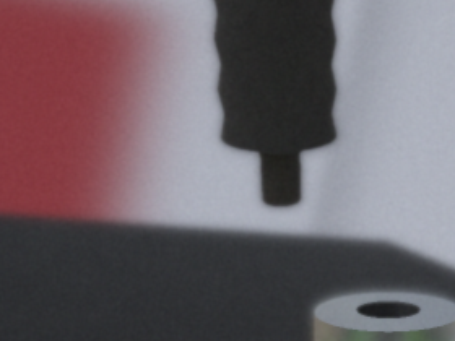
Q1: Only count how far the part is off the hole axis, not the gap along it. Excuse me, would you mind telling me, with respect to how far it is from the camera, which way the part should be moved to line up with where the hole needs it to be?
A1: Nearer the camera
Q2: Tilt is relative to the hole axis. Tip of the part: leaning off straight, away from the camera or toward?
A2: Away
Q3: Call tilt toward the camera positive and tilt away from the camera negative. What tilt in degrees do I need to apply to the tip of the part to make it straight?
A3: +15°
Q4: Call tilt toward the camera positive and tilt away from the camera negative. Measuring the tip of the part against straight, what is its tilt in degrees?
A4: -15°
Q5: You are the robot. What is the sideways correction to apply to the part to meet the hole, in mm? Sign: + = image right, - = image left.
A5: +12.5 mm
